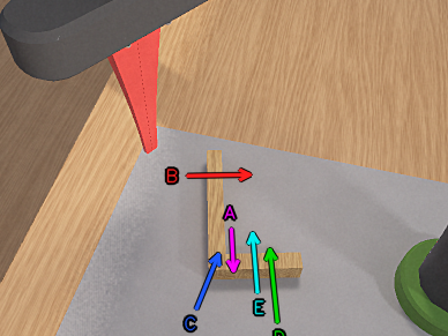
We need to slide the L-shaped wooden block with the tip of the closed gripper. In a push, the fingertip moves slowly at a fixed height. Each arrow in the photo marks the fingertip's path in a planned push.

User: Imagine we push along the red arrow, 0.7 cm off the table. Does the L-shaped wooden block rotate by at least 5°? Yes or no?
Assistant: Yes
